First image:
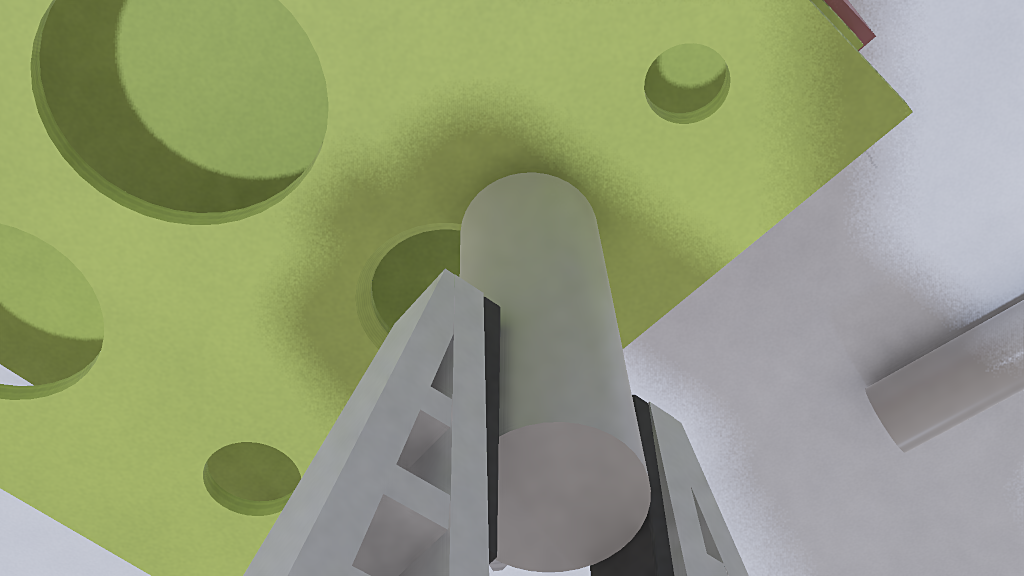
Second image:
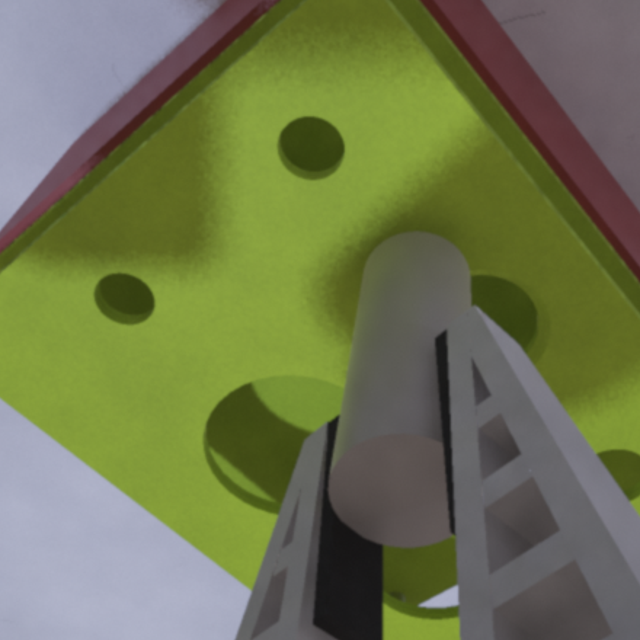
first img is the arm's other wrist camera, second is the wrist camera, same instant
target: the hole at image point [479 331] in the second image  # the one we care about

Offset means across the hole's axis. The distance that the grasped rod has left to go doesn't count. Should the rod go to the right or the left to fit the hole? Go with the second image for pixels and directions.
It should go to the right.
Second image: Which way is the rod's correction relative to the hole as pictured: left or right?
Right
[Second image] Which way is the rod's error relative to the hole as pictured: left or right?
Left
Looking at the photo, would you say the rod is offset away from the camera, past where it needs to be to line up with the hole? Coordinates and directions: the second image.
No
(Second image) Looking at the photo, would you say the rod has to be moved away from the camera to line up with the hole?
Yes
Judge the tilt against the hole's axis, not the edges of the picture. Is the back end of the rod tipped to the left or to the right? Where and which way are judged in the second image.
left
